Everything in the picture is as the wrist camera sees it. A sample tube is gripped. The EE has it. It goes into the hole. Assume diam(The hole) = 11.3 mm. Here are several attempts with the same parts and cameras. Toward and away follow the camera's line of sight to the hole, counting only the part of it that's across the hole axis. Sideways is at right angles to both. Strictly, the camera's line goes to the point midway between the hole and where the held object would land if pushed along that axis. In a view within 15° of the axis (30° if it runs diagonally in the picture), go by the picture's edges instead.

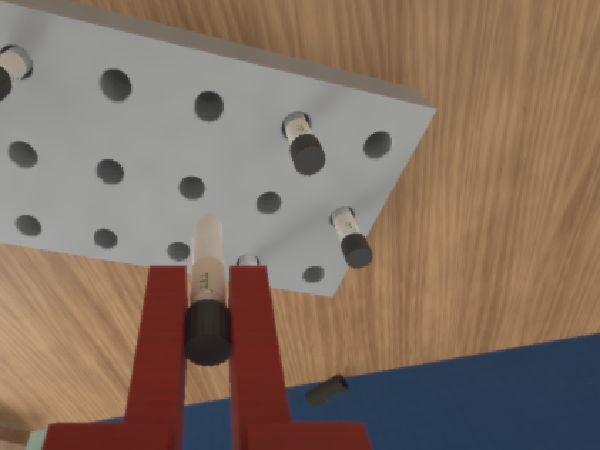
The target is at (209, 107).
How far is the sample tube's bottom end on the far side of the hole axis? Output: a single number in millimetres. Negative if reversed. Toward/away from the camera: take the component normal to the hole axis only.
14.4
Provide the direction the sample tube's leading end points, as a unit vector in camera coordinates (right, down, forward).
[-0.01, -0.67, 0.74]

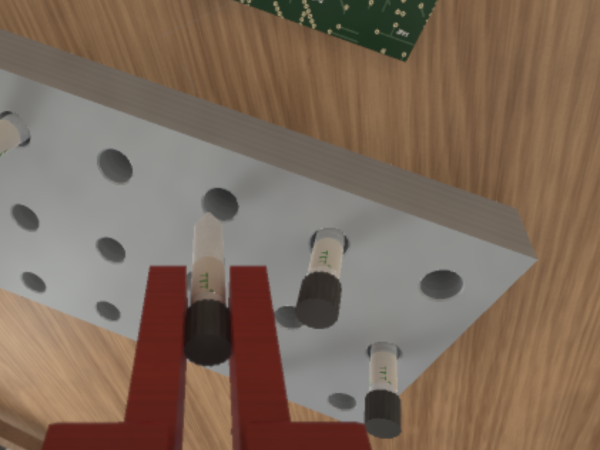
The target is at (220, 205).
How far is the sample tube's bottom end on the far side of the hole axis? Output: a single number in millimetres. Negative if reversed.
4.1
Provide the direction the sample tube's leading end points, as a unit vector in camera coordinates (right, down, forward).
[-0.01, -0.67, 0.74]

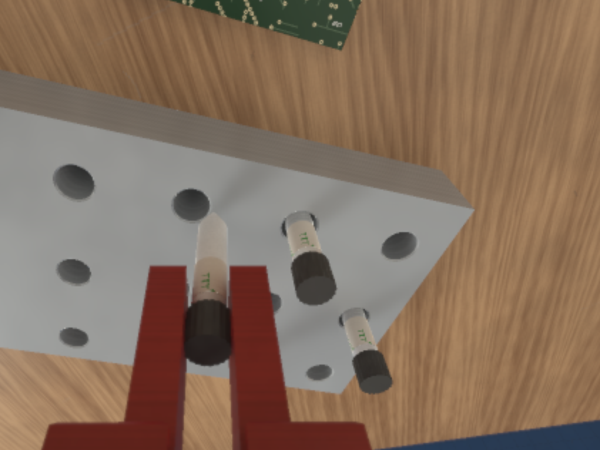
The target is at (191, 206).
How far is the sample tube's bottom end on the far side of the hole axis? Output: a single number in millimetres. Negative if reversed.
2.3
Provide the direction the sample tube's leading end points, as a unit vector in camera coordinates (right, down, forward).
[0.02, -0.67, 0.74]

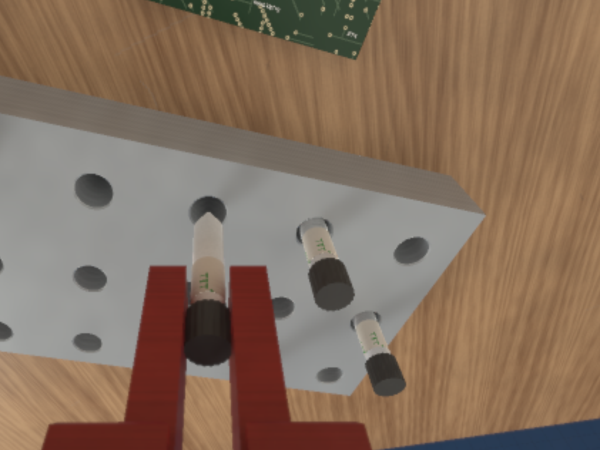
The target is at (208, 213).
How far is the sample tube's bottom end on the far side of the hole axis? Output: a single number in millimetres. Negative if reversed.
0.0
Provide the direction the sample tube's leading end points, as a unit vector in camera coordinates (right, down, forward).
[-0.01, -0.67, 0.74]

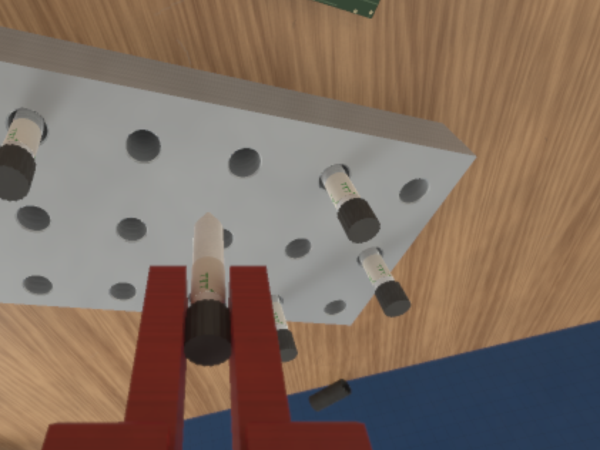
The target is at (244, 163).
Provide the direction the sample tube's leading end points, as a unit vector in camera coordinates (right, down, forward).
[-0.01, -0.67, 0.74]

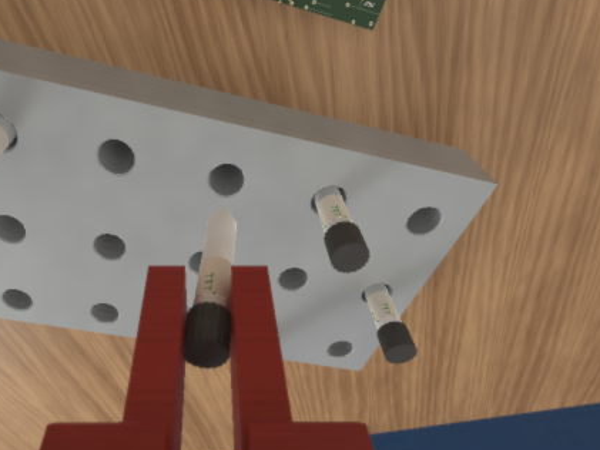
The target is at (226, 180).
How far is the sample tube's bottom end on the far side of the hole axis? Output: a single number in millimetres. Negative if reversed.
3.6
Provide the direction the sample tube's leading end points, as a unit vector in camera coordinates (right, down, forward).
[0.09, -0.71, 0.70]

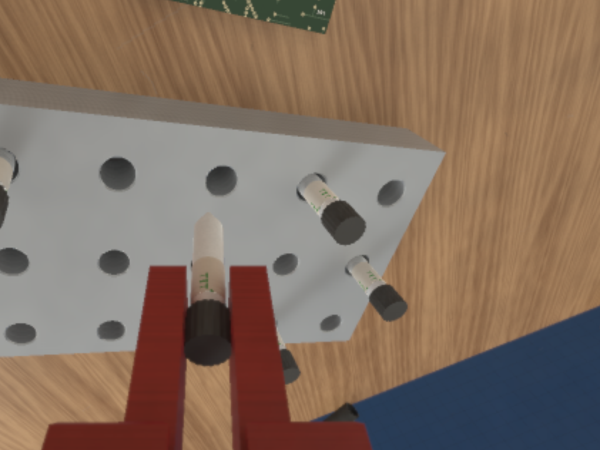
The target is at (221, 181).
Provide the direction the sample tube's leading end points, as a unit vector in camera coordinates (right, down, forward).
[-0.01, -0.67, 0.74]

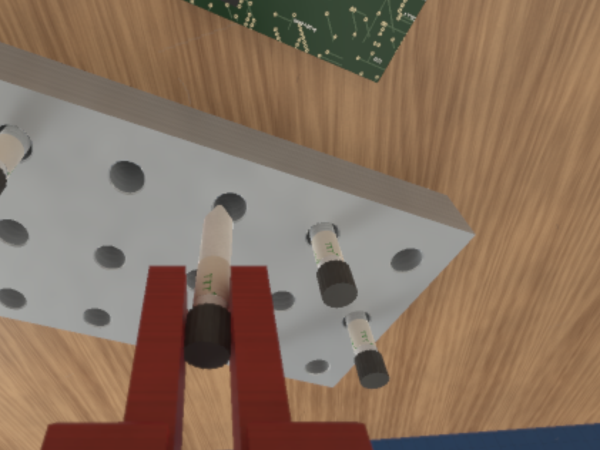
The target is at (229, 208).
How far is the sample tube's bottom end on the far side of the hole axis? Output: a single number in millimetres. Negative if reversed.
-8.1
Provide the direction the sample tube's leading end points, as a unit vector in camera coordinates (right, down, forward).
[0.06, -0.73, 0.68]
